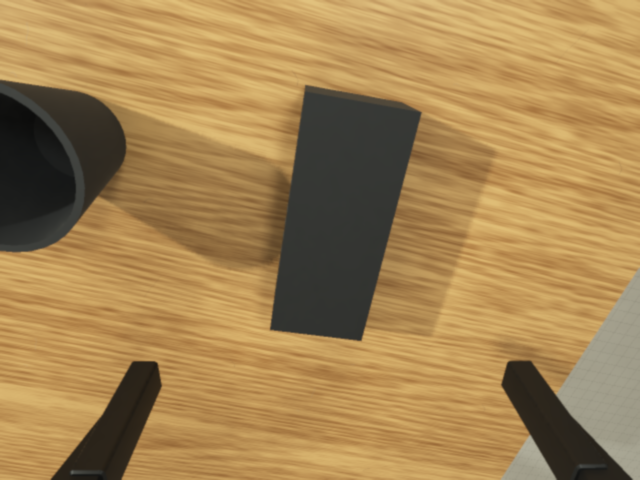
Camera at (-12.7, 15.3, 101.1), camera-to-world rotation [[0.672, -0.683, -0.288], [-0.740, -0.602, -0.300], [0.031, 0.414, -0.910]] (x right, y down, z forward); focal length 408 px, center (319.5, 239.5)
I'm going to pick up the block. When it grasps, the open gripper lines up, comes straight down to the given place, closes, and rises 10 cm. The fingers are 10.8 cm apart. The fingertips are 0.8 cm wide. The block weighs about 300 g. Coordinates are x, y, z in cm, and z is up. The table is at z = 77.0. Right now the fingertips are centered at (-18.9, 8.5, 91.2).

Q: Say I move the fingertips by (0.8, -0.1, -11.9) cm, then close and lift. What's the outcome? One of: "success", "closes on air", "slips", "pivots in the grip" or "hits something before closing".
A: success

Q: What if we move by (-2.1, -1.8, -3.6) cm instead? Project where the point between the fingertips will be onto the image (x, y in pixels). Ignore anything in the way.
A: (325, 363)

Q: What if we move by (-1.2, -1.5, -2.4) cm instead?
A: (338, 366)
